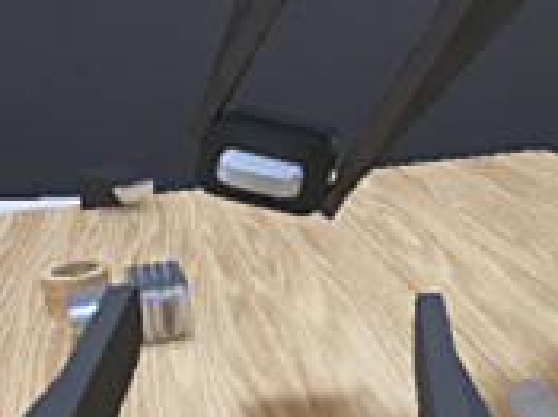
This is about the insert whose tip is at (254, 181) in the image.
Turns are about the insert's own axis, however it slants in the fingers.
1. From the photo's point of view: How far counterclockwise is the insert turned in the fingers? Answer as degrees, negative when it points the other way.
18
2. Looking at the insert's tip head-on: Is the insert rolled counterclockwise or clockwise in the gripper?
Counterclockwise
